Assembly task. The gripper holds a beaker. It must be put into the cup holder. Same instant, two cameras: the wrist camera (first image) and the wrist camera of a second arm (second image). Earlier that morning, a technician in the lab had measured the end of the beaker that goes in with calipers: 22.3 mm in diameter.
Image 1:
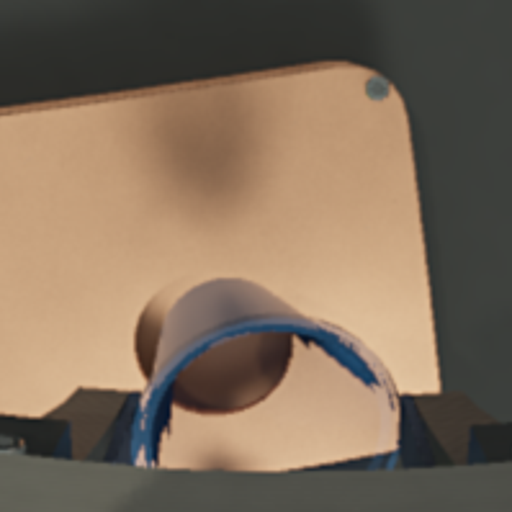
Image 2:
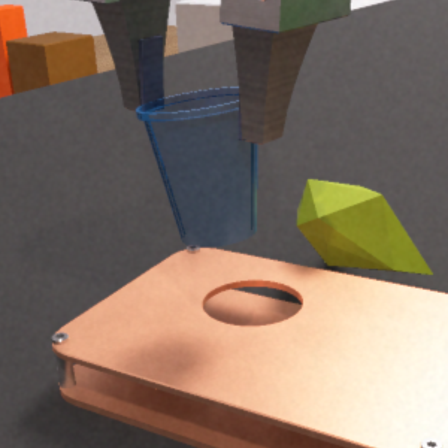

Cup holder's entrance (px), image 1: x=213, y=345
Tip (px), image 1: x=226, y=339
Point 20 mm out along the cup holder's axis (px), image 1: x=214, y=386
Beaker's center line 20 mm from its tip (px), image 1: x=246, y=385
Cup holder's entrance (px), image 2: x=252, y=301
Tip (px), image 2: x=219, y=234
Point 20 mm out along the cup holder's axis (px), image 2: x=250, y=243
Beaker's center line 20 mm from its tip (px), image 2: x=209, y=167
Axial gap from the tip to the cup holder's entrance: 27 mm
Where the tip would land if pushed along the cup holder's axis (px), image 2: x=223, y=314
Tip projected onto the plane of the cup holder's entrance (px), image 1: x=224, y=290

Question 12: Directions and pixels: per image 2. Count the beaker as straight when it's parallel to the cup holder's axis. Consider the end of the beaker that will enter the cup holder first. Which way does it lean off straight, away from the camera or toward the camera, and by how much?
Toward the camera, 4°

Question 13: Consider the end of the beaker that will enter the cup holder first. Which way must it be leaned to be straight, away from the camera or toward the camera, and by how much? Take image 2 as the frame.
Away from the camera, 4°

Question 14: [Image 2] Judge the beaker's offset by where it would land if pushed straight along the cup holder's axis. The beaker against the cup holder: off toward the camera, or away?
toward the camera

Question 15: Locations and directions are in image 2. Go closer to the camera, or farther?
Farther.

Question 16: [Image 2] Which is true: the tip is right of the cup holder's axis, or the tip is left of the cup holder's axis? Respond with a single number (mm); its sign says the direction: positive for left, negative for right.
9

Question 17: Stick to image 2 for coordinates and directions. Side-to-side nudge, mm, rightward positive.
9 mm

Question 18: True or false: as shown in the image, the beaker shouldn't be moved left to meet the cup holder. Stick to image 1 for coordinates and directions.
False

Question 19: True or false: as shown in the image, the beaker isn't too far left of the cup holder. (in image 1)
True
